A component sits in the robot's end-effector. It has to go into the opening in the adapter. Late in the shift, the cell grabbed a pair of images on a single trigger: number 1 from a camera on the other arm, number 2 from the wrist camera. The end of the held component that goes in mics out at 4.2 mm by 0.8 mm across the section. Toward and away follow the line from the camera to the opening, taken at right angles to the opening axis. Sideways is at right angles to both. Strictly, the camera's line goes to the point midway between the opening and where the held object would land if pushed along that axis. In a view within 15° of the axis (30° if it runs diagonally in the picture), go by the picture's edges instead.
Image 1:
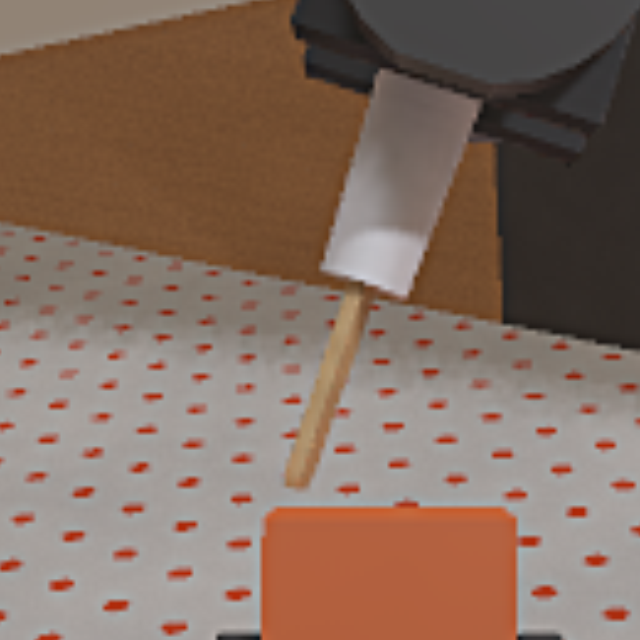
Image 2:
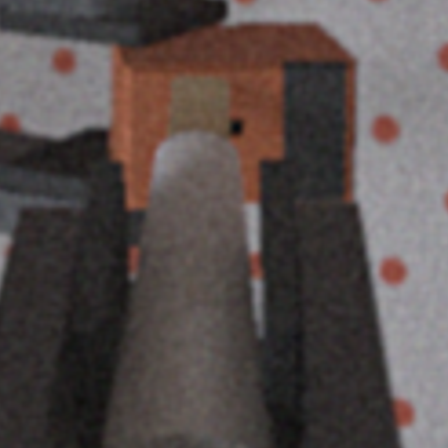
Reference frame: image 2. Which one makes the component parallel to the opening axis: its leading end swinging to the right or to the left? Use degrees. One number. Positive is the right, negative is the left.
-15
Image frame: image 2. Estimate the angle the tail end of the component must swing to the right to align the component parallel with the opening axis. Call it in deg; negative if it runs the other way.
15
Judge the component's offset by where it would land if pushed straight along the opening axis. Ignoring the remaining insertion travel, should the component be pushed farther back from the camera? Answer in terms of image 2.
Yes.
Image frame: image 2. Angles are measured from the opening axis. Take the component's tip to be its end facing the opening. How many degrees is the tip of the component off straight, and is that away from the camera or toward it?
13°, toward the camera
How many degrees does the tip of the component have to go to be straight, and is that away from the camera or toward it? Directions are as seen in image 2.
13°, away from the camera
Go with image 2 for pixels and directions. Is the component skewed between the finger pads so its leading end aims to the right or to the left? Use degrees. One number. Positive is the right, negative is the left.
0
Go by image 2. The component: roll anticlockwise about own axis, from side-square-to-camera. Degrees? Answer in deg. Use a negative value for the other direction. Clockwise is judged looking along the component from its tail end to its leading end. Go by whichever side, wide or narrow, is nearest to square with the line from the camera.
-3
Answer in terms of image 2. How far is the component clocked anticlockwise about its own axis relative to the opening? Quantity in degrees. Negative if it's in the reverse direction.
-3
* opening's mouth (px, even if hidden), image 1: (382, 518)
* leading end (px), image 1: (295, 487)
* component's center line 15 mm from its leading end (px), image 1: (397, 183)
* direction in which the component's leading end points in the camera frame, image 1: [-0.32, 0.95, -0.08]
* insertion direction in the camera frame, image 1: [0.00, 0.98, -0.22]
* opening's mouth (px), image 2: (212, 128)
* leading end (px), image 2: (200, 80)
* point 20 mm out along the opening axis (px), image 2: (255, 213)
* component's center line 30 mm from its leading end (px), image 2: (190, 370)
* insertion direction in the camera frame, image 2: [-0.17, -0.09, 0.98]
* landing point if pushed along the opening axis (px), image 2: (198, 76)
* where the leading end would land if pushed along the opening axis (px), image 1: (294, 516)
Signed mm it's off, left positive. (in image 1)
4 mm
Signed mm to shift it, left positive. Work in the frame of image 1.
-4 mm
